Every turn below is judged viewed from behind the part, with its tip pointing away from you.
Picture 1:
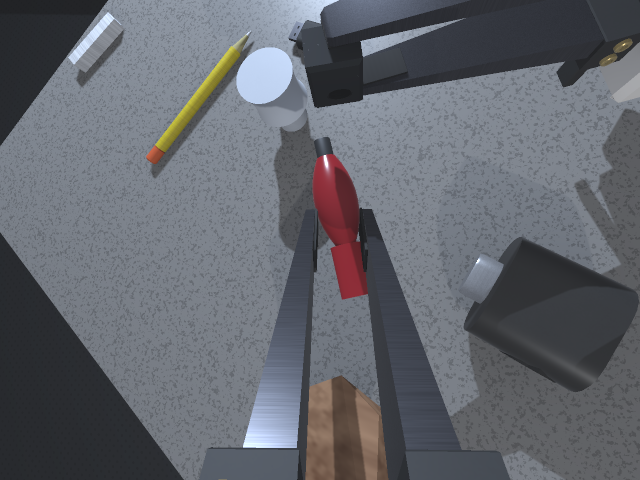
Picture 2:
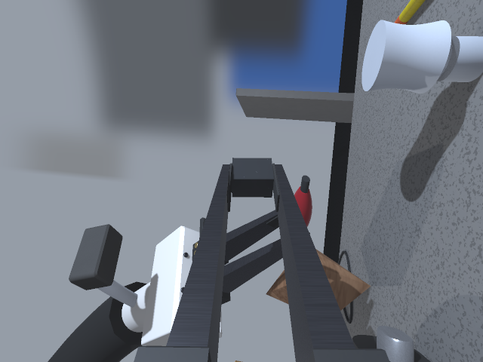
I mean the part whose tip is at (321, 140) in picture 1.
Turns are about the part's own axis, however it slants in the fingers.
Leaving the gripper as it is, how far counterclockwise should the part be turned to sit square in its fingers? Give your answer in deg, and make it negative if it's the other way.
-1.2
